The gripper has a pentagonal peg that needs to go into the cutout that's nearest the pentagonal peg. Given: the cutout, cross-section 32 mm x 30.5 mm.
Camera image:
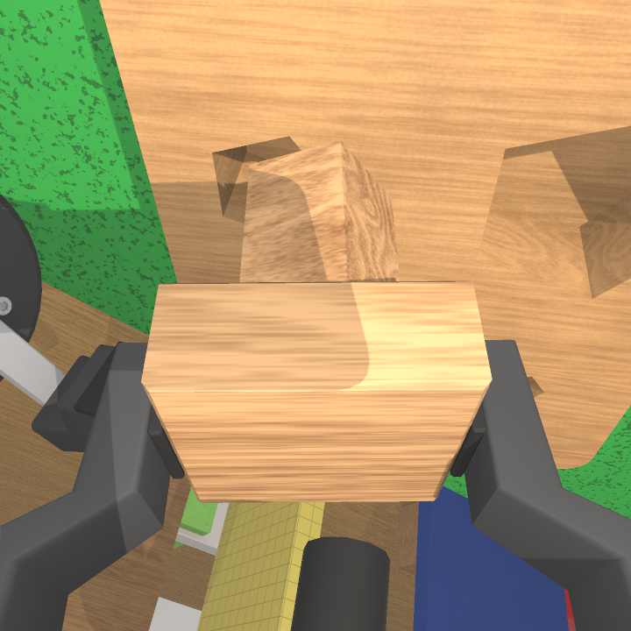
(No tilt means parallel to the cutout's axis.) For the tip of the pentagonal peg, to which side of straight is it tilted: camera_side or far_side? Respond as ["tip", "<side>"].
["tip", "camera_side"]
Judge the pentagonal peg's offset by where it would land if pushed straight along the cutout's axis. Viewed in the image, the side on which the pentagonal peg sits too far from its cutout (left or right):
Right
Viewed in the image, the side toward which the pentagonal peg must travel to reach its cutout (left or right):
Left
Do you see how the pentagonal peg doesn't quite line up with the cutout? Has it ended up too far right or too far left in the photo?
It's ended up too far right.
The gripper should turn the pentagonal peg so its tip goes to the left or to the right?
So the tip goes to the right.
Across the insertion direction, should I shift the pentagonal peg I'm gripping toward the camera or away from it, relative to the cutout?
I should shift it away from the camera.
